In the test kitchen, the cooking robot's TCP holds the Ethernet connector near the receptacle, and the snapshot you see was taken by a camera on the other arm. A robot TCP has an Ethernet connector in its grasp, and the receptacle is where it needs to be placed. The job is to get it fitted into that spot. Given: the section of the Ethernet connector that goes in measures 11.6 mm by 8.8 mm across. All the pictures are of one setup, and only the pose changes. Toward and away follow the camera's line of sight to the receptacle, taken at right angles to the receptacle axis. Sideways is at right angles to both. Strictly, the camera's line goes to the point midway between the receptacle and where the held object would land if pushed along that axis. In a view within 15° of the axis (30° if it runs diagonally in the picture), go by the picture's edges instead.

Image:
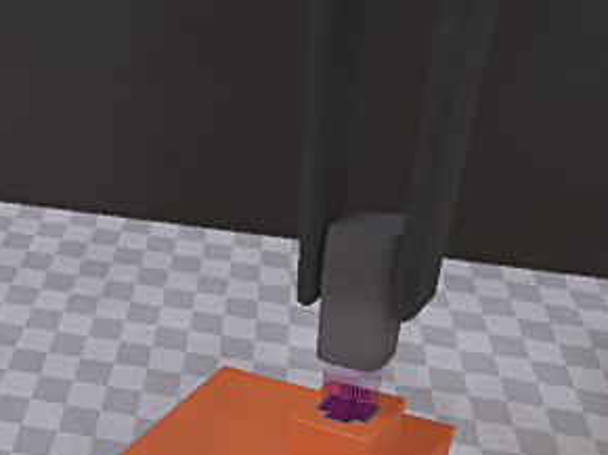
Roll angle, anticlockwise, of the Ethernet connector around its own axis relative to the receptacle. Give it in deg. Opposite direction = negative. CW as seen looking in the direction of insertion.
0

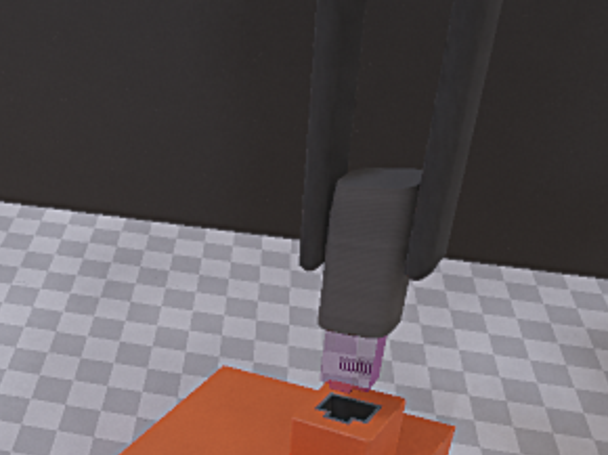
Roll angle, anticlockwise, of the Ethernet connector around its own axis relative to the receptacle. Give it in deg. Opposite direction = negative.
4

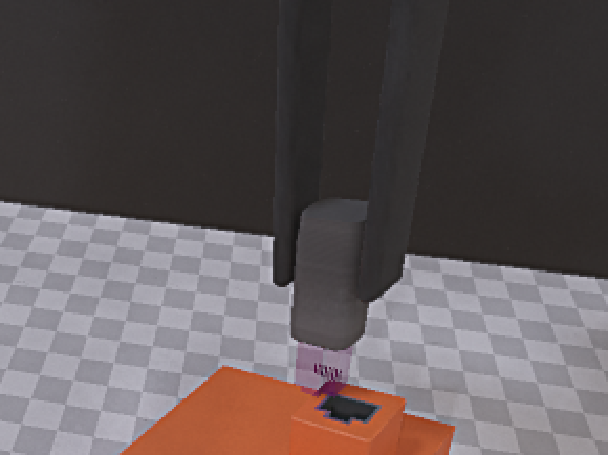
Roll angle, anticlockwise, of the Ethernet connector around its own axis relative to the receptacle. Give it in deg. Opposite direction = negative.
-2

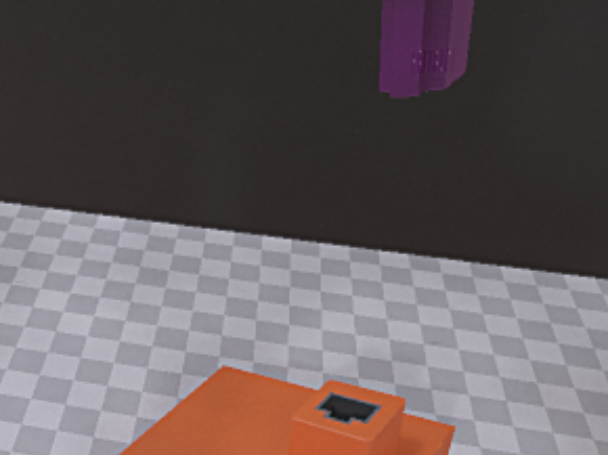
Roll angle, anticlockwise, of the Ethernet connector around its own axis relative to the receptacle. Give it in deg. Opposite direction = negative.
-6

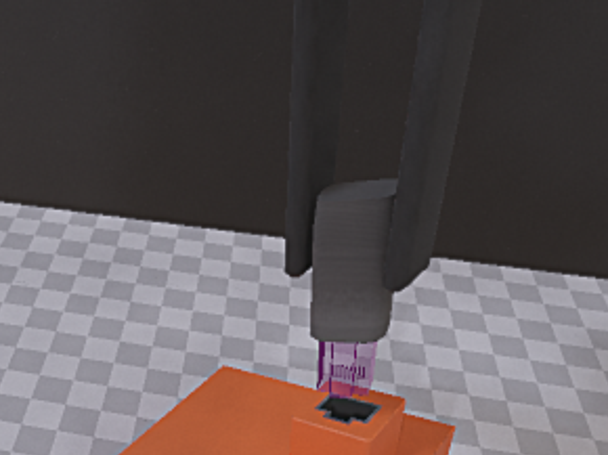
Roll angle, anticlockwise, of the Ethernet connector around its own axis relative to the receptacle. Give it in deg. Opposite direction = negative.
14

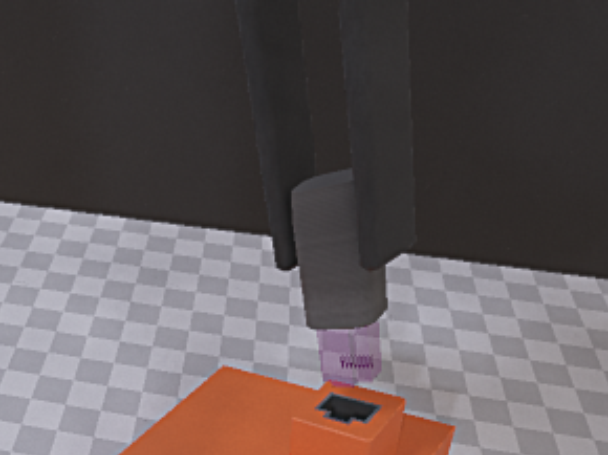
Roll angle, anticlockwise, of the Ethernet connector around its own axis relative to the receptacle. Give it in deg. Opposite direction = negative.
5

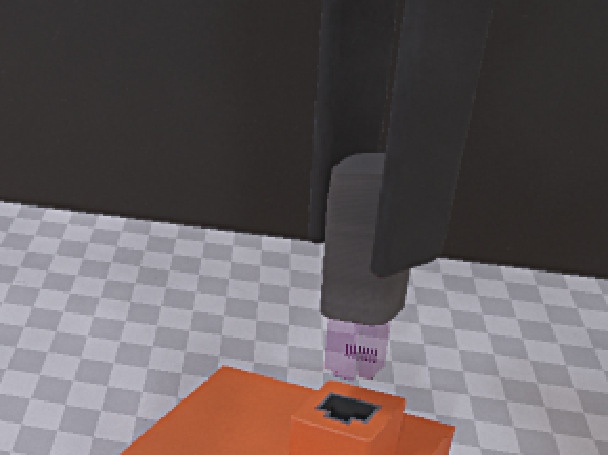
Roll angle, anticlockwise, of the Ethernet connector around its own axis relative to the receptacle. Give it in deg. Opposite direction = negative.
0

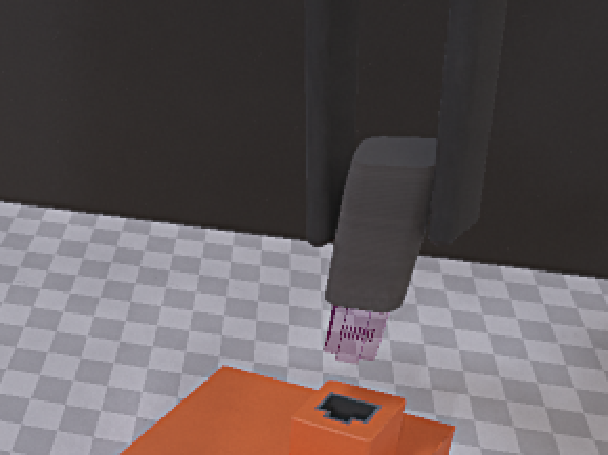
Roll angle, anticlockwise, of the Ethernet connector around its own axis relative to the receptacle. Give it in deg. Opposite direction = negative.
14
